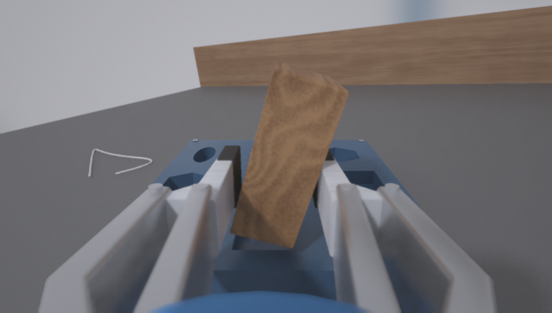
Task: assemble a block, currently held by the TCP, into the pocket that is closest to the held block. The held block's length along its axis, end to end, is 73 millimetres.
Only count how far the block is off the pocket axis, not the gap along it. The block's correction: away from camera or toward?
Away from the camera.

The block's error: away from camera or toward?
Toward the camera.

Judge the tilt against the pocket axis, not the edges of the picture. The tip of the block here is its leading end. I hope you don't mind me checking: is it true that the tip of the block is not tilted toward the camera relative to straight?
Yes

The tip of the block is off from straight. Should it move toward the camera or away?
toward

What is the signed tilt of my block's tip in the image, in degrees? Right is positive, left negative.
-16°
